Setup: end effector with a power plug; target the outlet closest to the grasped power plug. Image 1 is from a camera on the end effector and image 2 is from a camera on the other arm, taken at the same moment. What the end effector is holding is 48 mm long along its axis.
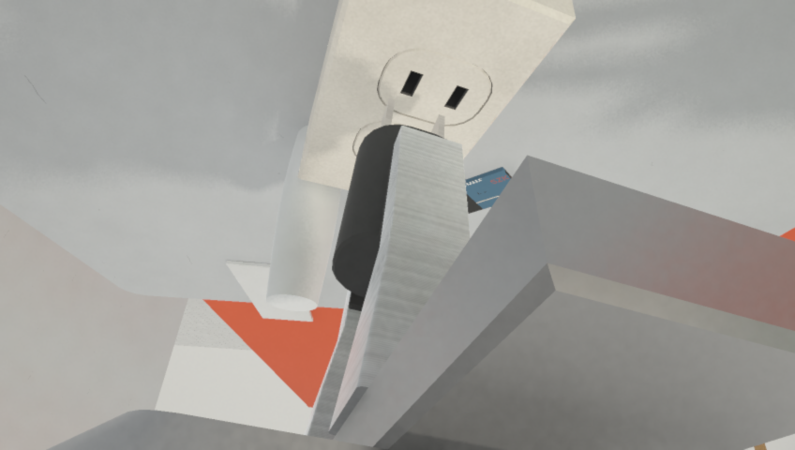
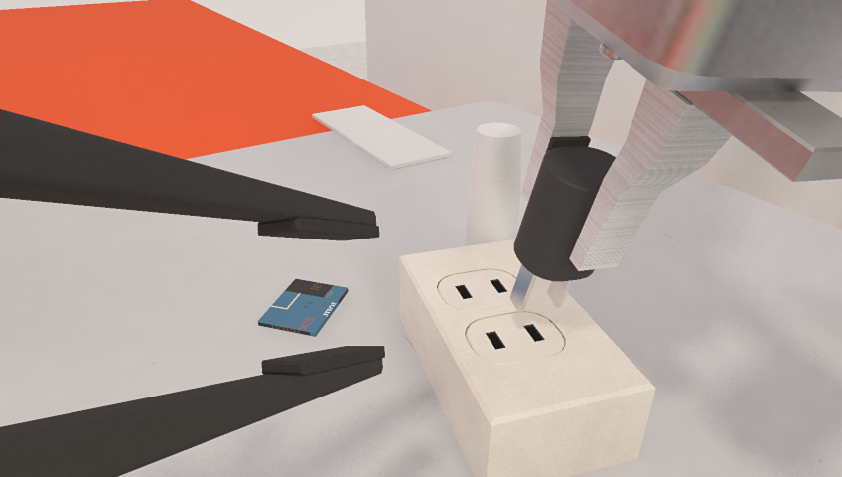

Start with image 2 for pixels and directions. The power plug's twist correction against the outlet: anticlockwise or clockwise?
The twist correction is clockwise.
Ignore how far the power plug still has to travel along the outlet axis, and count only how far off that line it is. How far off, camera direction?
2.5 mm too far from the camera.
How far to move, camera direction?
2.5 mm toward the camera.
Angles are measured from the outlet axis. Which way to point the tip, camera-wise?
Toward the camera.
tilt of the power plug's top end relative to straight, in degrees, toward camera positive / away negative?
+8°
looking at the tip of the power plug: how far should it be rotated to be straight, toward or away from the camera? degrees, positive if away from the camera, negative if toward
-8°
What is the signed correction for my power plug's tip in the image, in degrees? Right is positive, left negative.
11°
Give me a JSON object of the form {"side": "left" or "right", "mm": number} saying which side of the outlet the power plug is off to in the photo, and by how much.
{"side": "right", "mm": 4.8}
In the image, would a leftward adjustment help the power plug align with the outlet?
Yes
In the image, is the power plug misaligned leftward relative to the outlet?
No
